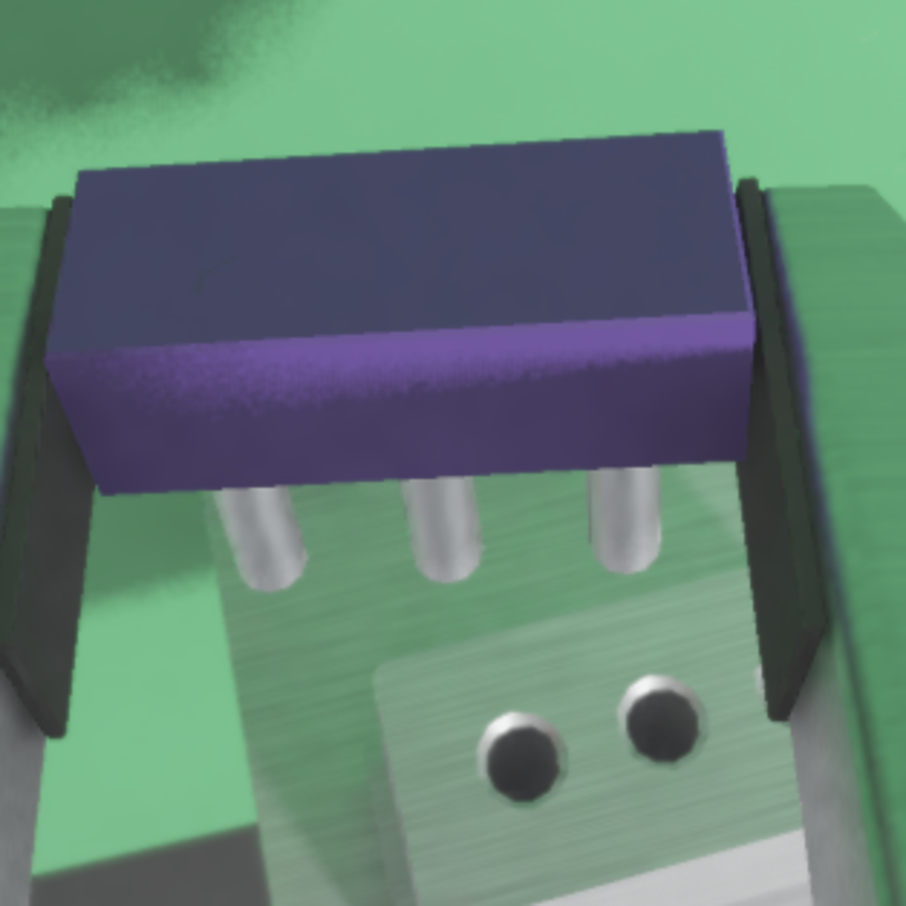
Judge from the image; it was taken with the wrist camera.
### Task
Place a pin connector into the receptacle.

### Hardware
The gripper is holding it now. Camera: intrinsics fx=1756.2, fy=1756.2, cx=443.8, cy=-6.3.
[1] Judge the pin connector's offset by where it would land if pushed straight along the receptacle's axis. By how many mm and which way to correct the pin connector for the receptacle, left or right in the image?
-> 17.0 mm right
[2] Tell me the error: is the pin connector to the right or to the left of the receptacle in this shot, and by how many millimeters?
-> To the left, 17.0 millimeters
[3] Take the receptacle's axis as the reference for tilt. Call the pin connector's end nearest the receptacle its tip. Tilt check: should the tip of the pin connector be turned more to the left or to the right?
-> left
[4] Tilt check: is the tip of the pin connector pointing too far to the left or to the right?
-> right
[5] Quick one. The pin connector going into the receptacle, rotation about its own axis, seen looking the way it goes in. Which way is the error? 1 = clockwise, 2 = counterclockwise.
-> 1
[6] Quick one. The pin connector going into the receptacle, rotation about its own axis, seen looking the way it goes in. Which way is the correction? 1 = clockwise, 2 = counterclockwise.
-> 2
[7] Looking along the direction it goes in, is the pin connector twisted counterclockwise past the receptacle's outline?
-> No.
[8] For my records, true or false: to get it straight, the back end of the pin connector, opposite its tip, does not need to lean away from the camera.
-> True
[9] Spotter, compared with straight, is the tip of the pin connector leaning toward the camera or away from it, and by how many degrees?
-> Toward the camera, 6°
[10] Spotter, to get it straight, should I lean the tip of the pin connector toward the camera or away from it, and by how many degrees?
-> Away from the camera, 6°
